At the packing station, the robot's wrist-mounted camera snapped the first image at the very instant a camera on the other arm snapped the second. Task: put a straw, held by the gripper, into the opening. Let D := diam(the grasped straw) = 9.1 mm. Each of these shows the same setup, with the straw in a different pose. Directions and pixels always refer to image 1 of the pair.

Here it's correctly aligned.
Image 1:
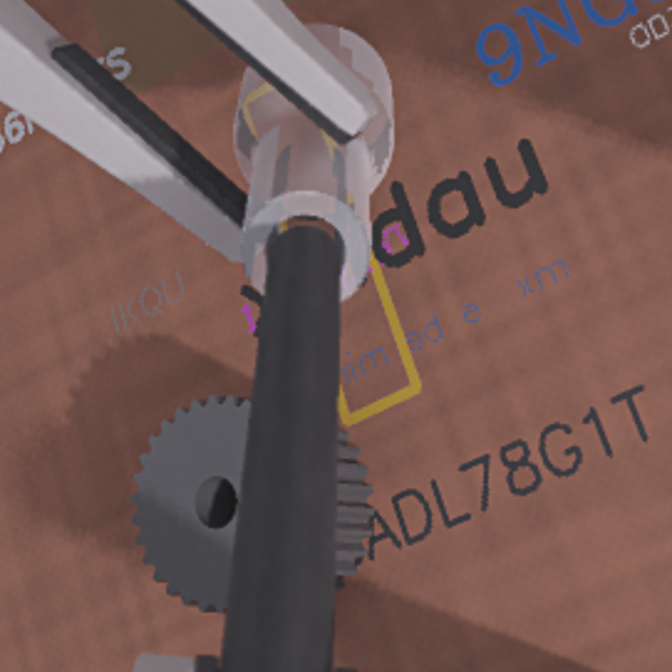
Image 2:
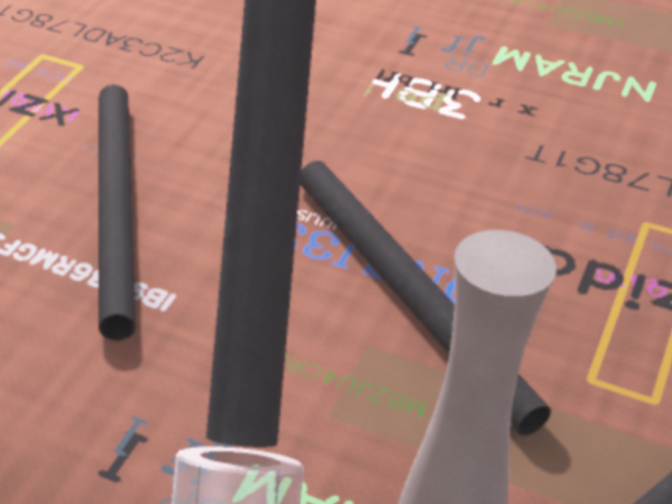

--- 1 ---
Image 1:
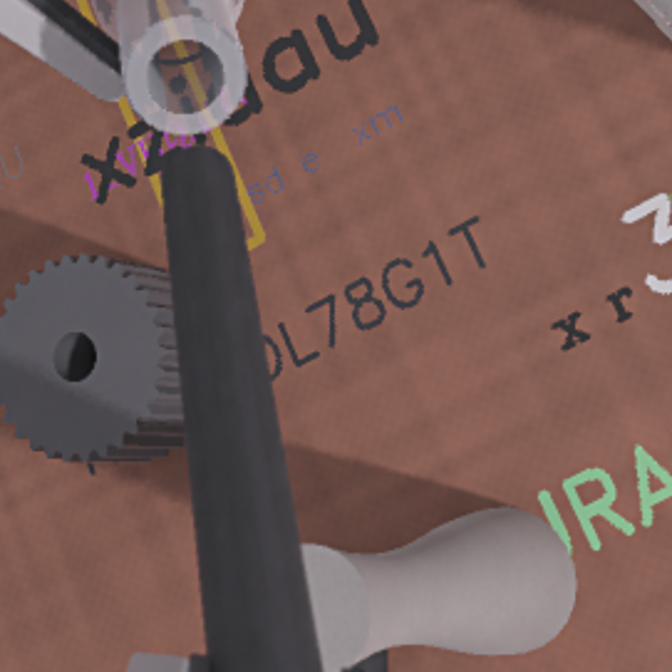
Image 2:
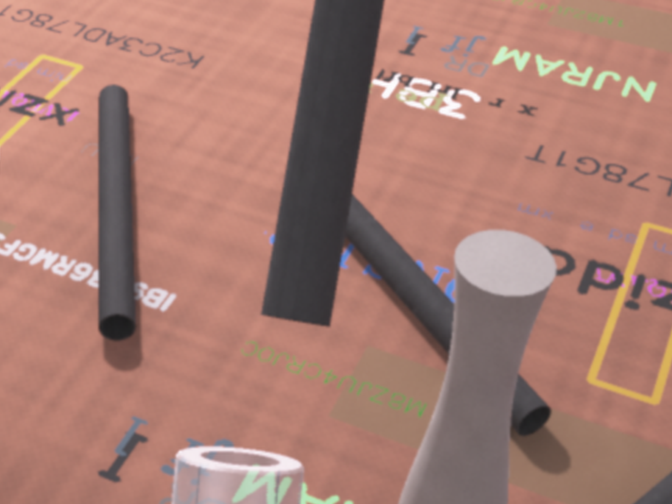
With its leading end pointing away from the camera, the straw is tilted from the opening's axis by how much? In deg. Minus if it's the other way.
-6

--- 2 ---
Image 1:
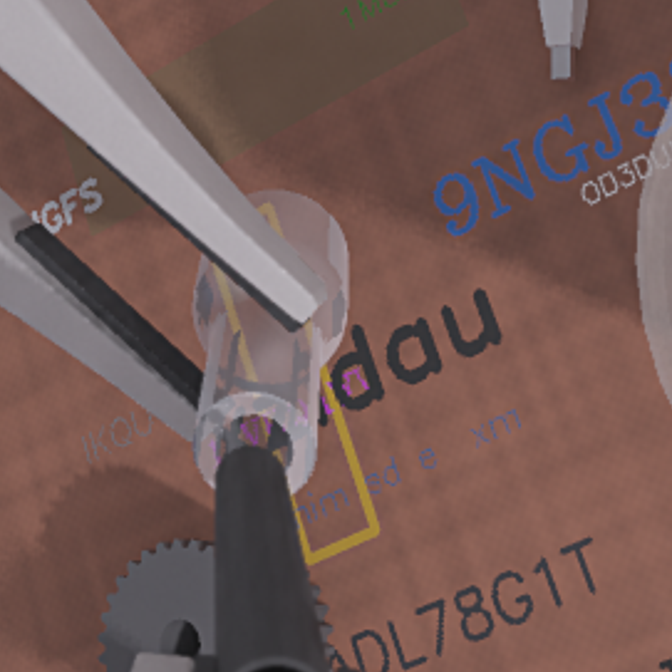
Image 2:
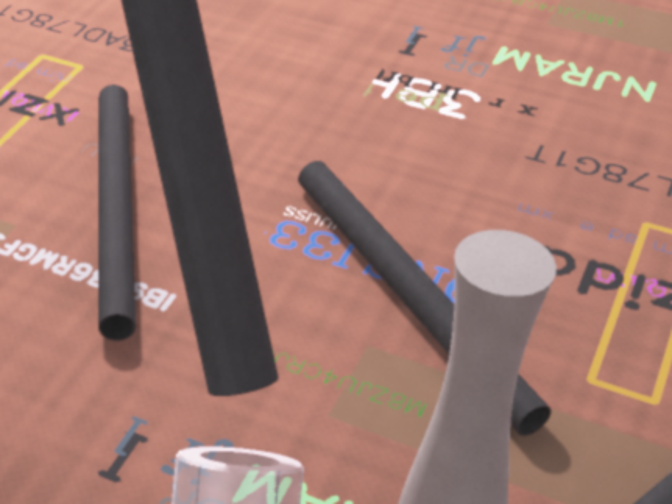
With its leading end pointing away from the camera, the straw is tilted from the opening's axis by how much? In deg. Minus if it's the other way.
19
